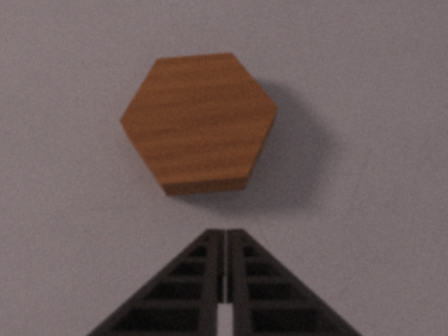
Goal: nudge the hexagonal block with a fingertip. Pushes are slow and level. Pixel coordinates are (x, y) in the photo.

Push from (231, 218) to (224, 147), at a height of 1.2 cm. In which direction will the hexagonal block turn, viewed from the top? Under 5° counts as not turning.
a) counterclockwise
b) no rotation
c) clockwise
a
